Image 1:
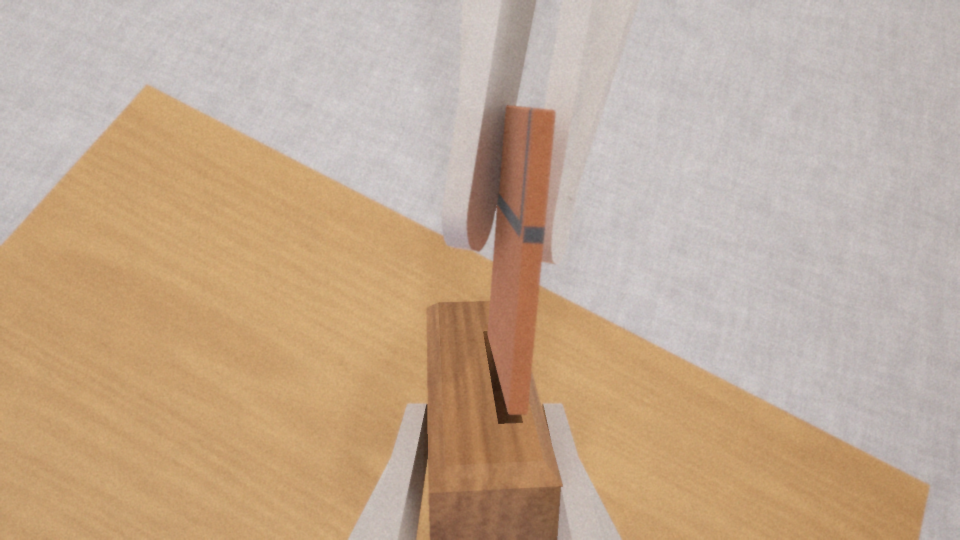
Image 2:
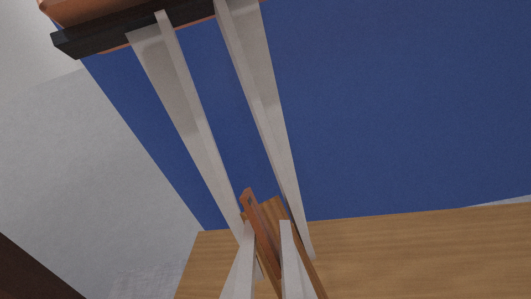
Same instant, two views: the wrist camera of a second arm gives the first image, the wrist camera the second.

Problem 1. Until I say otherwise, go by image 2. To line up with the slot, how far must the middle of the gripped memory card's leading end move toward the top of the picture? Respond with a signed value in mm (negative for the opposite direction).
-16

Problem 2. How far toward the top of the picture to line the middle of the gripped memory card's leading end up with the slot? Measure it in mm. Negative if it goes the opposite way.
-16

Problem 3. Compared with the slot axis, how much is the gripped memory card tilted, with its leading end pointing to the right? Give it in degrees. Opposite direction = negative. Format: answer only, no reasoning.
-1

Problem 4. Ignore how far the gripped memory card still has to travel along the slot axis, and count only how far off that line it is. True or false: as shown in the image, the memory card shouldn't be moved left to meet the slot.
True

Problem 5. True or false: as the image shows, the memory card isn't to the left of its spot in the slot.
False

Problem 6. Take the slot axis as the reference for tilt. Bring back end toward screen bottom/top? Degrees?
Toward screen top, 11°

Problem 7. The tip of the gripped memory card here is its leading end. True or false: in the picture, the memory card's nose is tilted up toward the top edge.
True

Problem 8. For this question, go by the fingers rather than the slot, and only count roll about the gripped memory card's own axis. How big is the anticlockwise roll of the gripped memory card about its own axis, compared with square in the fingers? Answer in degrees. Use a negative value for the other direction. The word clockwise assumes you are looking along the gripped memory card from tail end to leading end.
25
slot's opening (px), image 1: (500, 372)
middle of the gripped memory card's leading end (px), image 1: (504, 370)
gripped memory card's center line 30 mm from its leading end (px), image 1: (524, 125)
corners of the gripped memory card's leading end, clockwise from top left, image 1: (487, 335), (501, 336), (527, 415), (508, 415)
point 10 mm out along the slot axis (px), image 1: (502, 316)
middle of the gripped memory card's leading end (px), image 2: (261, 218)
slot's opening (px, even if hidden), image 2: (277, 261)
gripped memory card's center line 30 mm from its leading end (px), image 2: (261, 236)
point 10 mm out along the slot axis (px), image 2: (278, 264)
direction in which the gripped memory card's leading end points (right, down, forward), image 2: [-0.02, 0.02, 1.00]
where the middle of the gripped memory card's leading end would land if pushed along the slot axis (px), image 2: (262, 218)
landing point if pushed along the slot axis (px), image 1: (502, 444)
